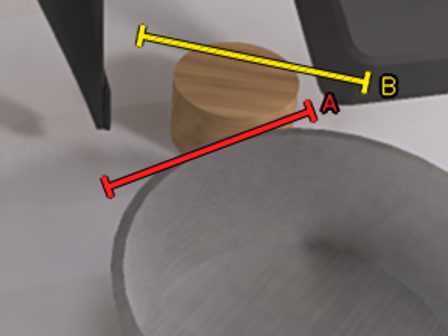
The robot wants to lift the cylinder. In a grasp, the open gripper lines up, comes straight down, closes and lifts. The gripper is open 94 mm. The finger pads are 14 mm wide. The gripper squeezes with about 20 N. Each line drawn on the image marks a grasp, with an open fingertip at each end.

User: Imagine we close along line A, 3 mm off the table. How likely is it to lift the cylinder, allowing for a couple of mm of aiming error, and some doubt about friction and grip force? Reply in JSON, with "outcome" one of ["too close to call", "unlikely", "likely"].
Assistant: {"outcome": "likely"}
